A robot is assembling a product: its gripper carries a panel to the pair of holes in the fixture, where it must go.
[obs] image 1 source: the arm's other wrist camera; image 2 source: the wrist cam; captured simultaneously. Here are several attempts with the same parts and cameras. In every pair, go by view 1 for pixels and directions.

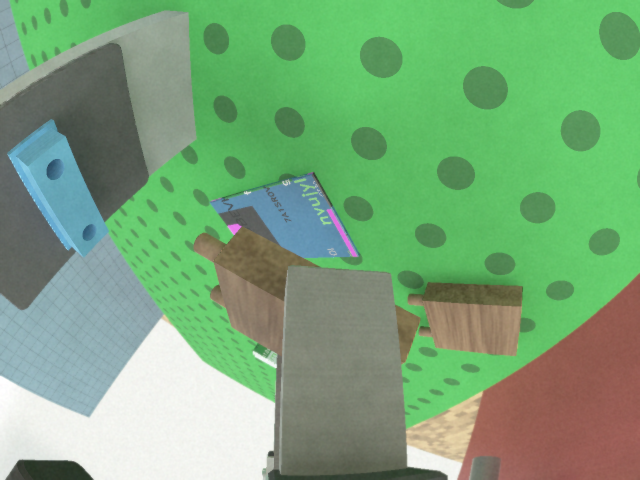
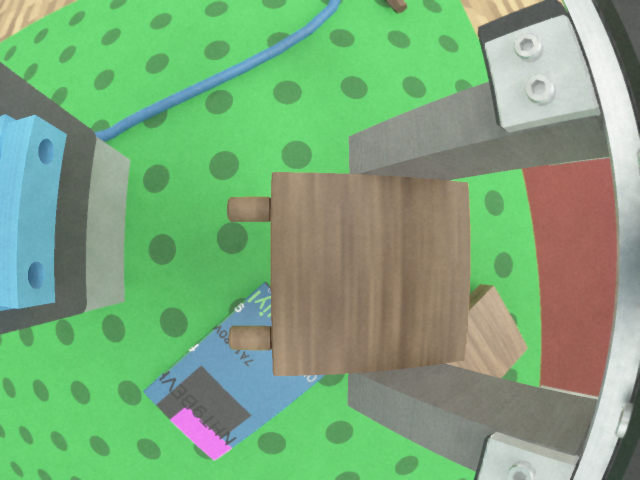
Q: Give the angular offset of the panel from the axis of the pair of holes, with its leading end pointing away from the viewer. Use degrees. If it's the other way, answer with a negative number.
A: 0

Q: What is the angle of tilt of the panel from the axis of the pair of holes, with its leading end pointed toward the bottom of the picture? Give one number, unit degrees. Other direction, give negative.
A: 0

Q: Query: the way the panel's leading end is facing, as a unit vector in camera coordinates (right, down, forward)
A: [-0.88, -0.45, 0.14]

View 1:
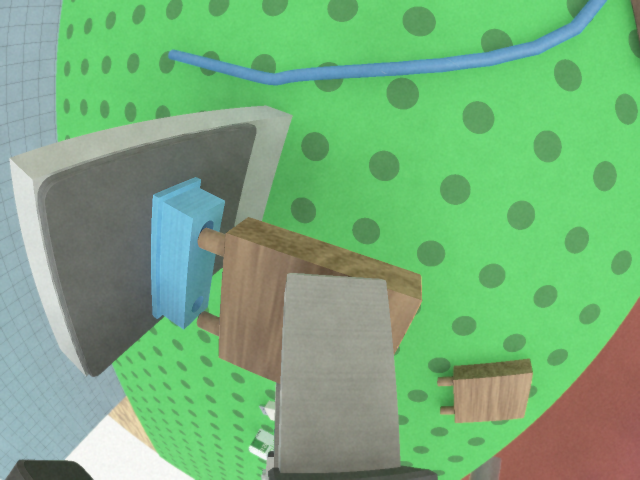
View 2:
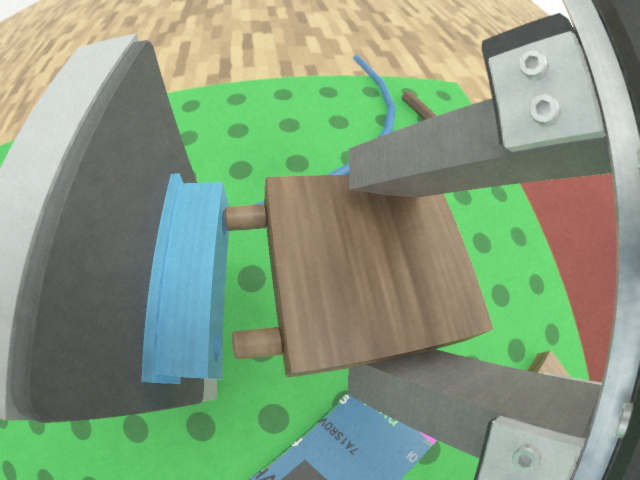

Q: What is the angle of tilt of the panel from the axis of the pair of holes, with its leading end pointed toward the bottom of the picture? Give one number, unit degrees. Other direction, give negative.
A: 8

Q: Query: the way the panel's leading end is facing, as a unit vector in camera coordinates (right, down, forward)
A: [-0.94, -0.32, 0.14]

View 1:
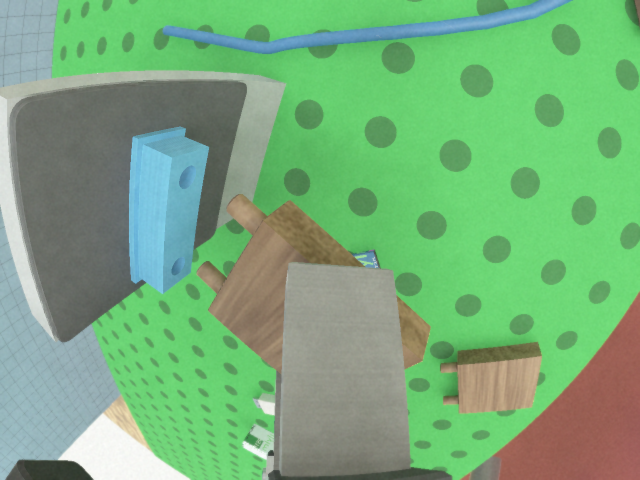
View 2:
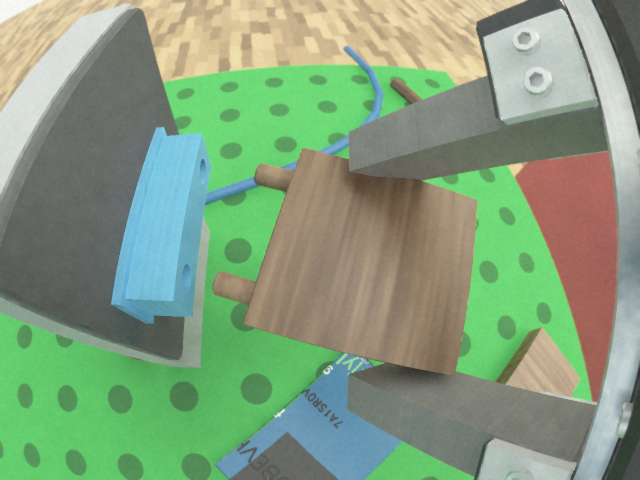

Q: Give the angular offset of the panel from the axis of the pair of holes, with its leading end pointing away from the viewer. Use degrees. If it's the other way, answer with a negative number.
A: -11

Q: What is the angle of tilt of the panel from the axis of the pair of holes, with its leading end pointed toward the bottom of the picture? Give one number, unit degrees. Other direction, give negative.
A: -13

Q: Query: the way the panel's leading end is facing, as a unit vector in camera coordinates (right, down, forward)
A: [-0.75, -0.66, -0.01]

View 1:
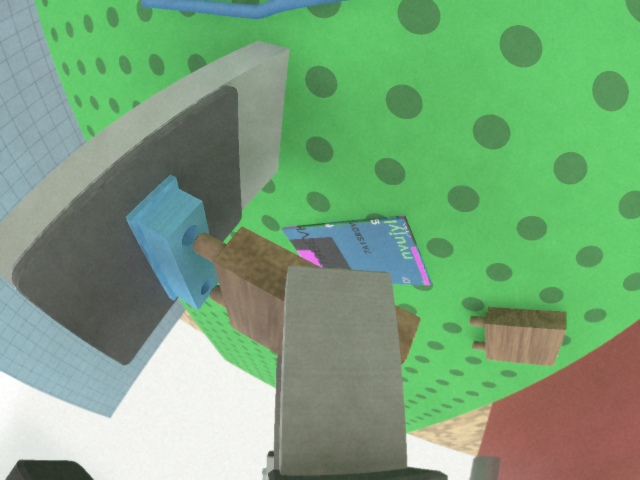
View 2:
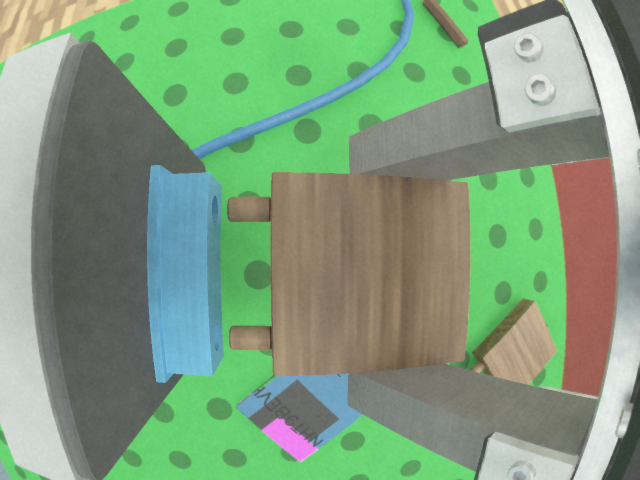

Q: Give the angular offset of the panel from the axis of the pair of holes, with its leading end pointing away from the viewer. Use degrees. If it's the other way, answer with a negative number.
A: 0

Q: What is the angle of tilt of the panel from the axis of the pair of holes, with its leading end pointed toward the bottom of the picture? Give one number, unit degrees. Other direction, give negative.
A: 0

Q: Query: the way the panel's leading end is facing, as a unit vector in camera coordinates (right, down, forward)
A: [-0.88, -0.45, 0.14]

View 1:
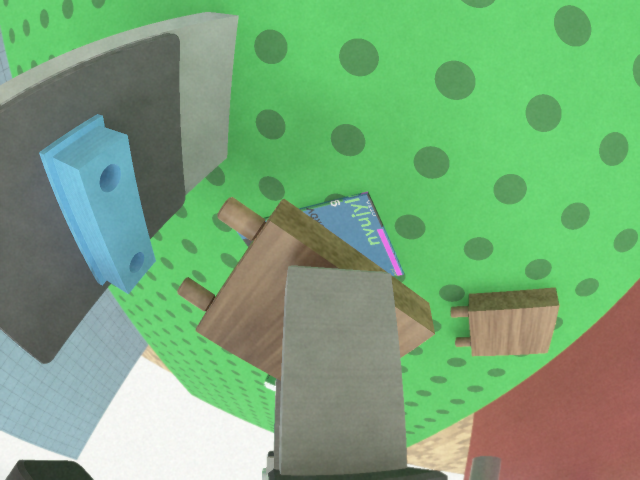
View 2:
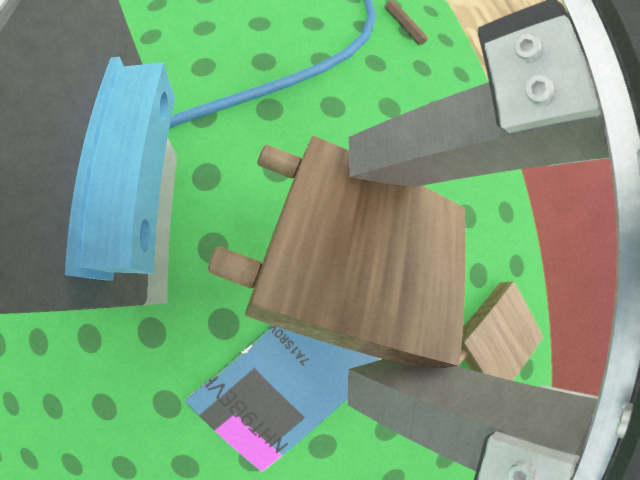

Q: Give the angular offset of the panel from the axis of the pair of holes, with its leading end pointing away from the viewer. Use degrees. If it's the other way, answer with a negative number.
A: -18

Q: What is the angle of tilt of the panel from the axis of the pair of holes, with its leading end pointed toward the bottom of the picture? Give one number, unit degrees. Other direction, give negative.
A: -9

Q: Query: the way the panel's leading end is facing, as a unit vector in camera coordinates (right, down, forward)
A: [-0.81, -0.56, -0.20]

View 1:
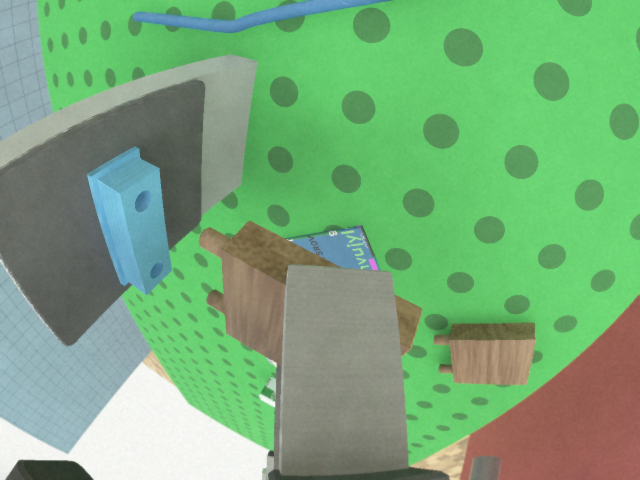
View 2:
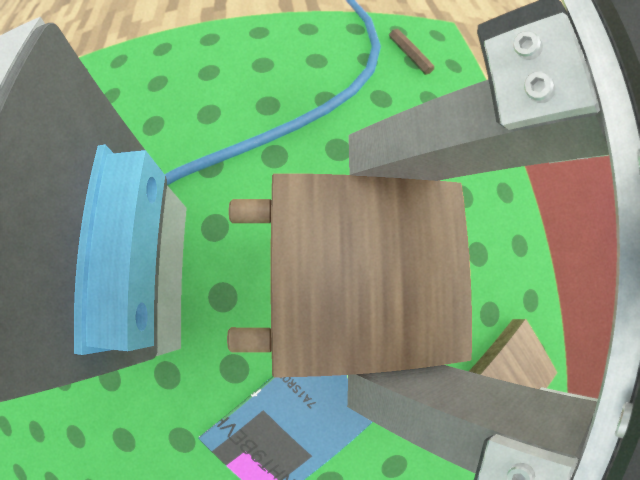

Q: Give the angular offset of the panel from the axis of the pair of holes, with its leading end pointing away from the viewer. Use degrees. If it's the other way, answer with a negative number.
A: 0

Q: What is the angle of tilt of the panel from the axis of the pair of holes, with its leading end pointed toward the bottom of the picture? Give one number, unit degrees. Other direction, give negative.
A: 0

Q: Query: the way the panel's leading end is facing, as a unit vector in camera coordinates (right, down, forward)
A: [-0.88, -0.45, 0.14]
